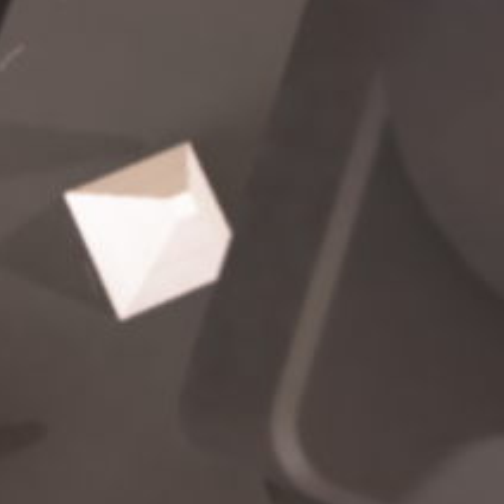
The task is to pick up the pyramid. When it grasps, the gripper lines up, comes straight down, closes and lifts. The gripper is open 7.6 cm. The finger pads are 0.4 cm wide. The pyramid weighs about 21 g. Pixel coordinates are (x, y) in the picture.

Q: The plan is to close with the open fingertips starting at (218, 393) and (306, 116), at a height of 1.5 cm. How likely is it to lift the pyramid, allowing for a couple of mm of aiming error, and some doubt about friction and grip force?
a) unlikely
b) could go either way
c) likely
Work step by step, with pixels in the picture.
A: Way in: clear.
Between the pads: nothing. They close 0.6 cm to the side of it.
Answer: a
